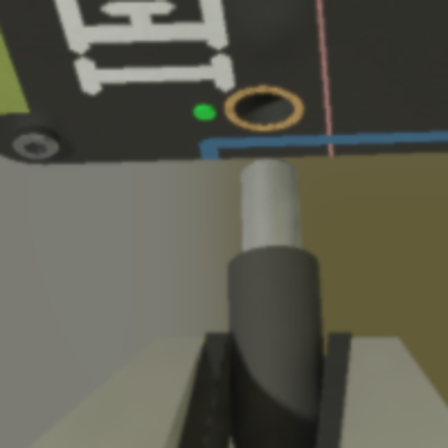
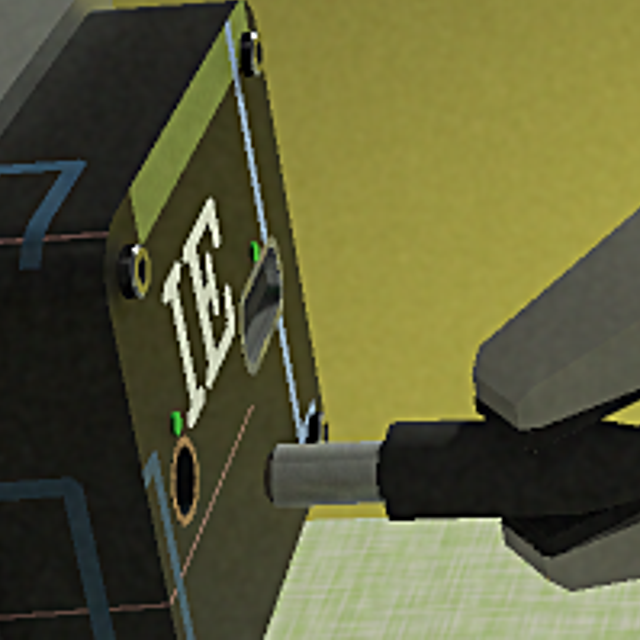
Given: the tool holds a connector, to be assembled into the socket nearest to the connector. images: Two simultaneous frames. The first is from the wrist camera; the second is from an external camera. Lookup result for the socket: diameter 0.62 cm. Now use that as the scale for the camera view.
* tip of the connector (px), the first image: [269, 167]
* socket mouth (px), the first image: [264, 108]
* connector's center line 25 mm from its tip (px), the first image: [279, 405]
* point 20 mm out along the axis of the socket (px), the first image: [262, 287]
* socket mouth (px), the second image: [184, 480]
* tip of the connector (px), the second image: [269, 476]
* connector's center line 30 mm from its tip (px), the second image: [603, 463]
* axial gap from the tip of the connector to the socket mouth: 7.3 mm
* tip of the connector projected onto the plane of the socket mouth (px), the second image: [187, 482]
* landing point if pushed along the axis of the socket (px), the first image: [269, 104]
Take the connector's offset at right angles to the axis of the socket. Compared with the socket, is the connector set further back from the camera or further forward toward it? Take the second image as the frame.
Further back
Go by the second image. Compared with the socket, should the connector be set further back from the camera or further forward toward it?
Further forward
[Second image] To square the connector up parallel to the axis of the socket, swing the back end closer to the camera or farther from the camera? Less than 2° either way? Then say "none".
none
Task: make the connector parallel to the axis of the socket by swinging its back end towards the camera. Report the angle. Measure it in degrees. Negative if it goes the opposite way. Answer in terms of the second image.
1
